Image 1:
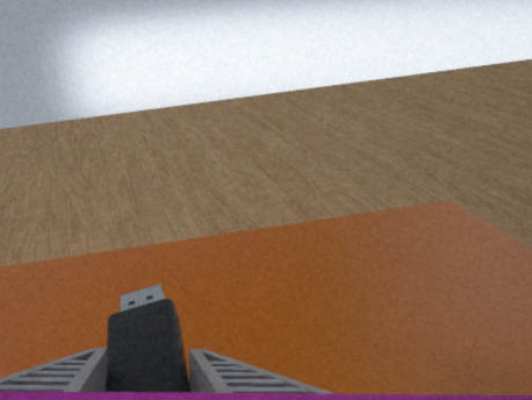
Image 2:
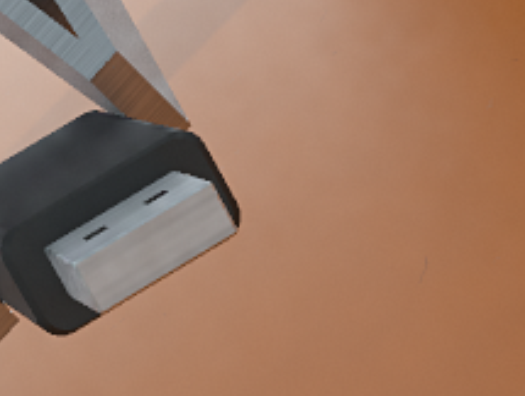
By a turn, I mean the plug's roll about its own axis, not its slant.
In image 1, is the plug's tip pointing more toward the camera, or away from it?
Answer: away
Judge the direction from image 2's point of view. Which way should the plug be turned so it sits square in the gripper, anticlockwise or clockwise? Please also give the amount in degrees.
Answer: anticlockwise, 18°
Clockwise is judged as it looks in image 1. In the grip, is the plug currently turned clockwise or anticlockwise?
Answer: anticlockwise
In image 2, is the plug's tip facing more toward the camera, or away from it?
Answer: toward
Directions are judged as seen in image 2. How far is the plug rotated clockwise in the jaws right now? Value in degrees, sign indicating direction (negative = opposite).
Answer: 18
